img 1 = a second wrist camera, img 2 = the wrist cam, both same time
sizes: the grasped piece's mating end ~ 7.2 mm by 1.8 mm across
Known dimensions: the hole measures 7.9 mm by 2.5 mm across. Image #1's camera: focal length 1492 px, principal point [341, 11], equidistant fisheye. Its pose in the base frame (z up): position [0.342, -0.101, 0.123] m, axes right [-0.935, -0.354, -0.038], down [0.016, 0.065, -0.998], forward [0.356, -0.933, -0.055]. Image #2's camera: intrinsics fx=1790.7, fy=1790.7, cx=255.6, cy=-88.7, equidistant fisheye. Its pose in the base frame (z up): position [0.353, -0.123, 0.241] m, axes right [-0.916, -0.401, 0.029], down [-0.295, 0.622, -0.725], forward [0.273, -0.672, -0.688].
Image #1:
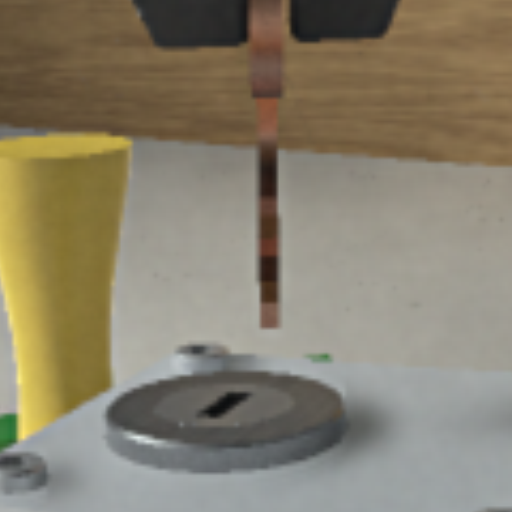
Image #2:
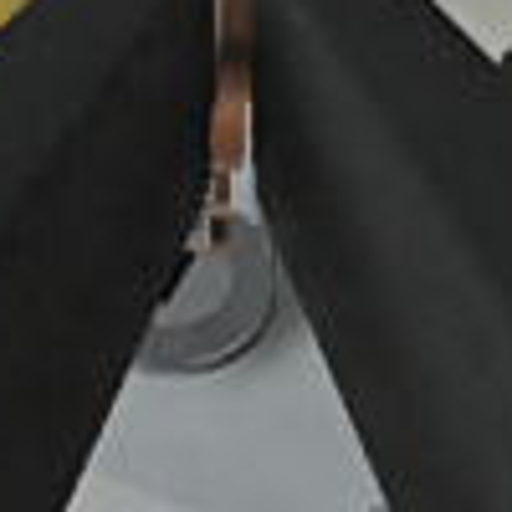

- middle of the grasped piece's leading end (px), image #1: [269, 324]
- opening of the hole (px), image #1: [224, 404]
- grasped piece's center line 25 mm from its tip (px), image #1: [266, 58]
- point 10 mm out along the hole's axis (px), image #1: [219, 304]
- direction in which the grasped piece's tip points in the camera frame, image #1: [0.00, 1.00, 0.06]
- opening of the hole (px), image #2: [172, 275]
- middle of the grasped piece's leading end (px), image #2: [215, 247]
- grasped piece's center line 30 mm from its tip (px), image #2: [230, 60]
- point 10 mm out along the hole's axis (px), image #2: [171, 221]
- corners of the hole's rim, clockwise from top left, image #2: [177, 245], [197, 252], [167, 306], [146, 297]
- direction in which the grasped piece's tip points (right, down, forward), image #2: [-0.06, 0.72, 0.69]
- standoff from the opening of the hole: 8 mm
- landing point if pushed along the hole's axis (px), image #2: [214, 291]
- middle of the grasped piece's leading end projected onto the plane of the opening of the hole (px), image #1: [274, 409]
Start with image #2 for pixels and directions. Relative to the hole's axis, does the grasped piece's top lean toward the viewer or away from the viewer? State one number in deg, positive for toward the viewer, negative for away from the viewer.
0
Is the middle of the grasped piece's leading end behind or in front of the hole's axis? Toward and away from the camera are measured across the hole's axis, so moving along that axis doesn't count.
in front
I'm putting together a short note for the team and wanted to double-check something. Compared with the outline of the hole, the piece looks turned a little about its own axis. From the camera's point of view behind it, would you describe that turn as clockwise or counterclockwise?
Counterclockwise
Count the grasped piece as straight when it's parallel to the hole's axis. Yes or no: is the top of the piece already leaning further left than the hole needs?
no
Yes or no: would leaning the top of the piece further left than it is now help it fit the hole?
yes
